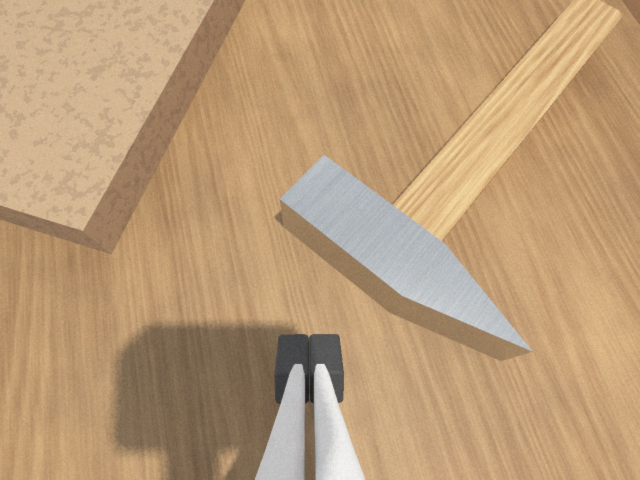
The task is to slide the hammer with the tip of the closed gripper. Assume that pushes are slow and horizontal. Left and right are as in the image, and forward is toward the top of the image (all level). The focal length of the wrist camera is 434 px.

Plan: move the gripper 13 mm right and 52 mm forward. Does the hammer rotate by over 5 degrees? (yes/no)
yes

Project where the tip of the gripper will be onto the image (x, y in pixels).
(344, 206)
